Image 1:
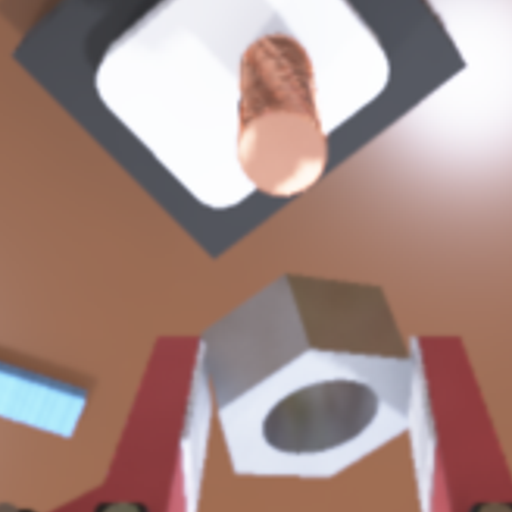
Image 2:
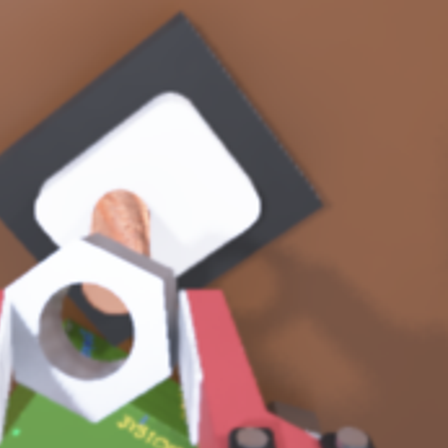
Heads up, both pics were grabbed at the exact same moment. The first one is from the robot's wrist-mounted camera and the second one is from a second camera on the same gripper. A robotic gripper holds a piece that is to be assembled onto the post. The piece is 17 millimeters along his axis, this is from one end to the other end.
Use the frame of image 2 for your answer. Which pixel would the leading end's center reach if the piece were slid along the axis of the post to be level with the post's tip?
(112, 233)
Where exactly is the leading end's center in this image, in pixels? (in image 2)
(105, 316)
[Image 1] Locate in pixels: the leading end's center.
(296, 341)
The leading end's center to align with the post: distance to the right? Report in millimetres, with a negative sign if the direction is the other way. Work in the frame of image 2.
2.1
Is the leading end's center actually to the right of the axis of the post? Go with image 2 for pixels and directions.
No
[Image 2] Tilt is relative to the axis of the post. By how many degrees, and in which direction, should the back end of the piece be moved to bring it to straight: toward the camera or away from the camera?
16°, away from the camera
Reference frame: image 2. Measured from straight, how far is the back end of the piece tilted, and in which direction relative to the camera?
16°, toward the camera
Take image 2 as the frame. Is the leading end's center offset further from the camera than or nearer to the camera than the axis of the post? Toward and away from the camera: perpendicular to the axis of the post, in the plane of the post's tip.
Nearer
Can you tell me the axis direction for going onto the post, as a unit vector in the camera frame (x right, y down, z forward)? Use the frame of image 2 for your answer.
[0.05, -0.37, 0.93]
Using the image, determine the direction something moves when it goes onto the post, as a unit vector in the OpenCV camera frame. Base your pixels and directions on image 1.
[-0.05, -0.49, 0.87]
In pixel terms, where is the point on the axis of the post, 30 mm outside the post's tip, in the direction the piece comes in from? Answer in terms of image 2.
(113, 336)
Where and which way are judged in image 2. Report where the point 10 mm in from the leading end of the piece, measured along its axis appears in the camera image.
(94, 324)
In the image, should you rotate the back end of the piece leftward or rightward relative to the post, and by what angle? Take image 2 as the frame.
Rightward, 13°
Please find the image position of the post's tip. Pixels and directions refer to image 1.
(281, 154)
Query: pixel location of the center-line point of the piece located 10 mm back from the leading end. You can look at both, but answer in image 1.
(310, 385)
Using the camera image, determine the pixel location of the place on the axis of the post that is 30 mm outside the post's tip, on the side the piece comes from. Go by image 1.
(285, 218)
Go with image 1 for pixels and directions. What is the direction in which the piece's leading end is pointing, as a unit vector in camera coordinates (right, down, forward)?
[-0.25, -0.70, 0.67]
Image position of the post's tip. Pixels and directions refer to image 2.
(116, 284)
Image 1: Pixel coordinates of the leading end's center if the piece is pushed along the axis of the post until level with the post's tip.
(288, 218)
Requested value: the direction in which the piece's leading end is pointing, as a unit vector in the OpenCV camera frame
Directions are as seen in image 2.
[0.25, -0.09, 0.97]
